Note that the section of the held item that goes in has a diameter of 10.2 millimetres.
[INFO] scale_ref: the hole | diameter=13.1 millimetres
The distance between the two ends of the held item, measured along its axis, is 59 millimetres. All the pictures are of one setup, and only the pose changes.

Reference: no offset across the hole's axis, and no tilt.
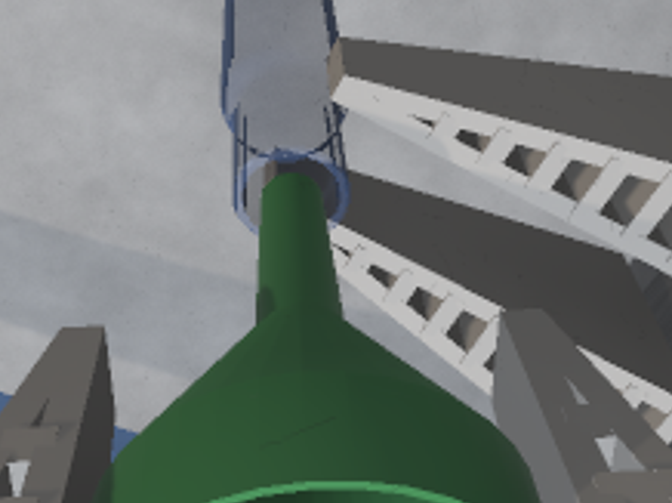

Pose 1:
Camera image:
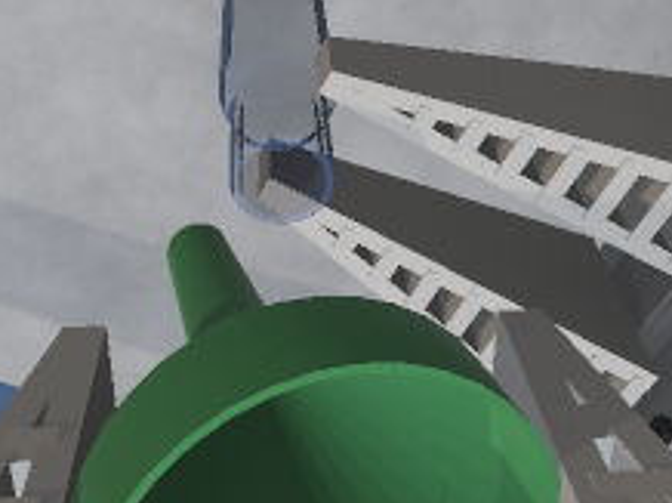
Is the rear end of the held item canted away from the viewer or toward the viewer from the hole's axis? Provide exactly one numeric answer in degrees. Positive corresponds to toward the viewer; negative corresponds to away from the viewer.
13

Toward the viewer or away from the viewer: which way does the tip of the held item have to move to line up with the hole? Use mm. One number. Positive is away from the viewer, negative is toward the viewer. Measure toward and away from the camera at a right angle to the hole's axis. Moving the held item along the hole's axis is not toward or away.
-0.7

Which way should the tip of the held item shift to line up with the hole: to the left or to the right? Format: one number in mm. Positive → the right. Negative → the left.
11.9
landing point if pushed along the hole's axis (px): [201, 185]

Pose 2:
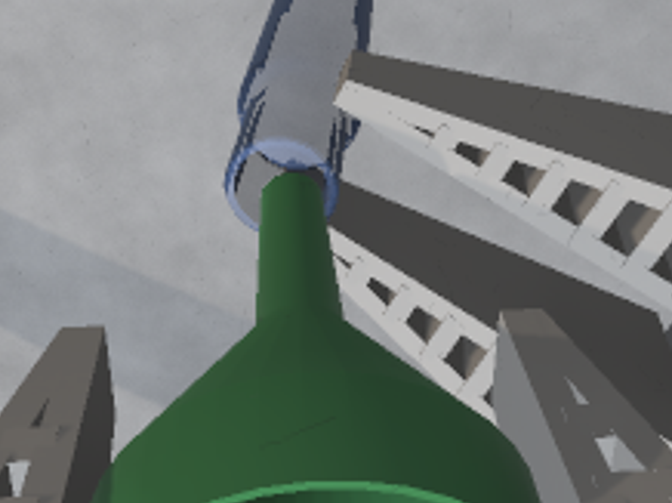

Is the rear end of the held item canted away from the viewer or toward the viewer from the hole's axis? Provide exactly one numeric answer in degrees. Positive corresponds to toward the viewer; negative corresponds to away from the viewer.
-4

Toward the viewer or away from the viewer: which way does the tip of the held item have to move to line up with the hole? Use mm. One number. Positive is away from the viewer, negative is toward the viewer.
1.1

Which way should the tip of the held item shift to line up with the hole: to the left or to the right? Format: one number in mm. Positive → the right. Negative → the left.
-1.7
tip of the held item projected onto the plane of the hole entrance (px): [294, 185]

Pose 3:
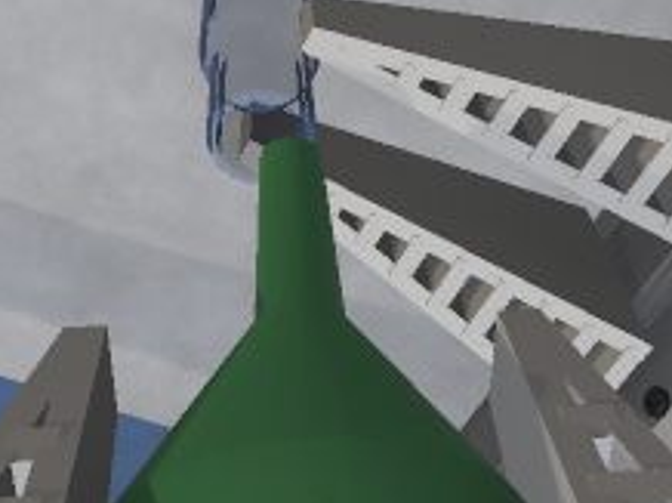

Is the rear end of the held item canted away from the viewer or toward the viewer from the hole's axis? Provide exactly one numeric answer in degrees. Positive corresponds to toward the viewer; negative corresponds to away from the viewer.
-11

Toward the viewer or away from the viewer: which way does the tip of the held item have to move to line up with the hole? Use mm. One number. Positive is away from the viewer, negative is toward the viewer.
3.7

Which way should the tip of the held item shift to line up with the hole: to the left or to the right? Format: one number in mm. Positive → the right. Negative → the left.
-3.8
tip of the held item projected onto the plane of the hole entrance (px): [287, 115]

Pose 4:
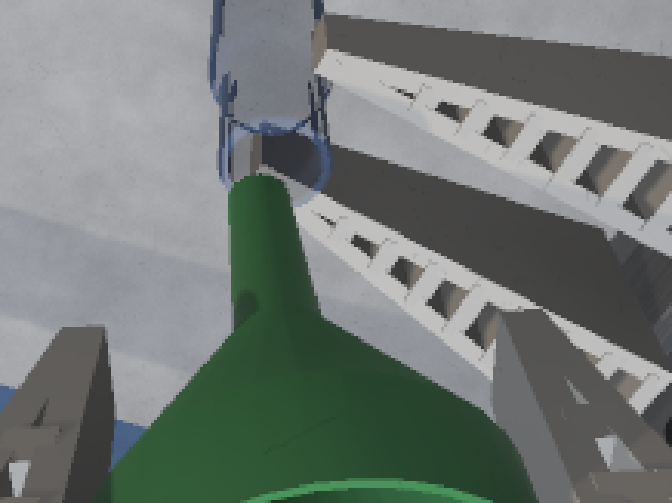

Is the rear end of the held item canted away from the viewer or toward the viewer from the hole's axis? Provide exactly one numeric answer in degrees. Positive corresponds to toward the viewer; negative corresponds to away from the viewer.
0

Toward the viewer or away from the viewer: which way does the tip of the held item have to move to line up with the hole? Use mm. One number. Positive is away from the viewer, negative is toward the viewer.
-1.3

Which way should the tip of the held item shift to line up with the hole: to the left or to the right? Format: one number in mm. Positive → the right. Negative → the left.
2.4
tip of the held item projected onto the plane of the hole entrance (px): [258, 174]
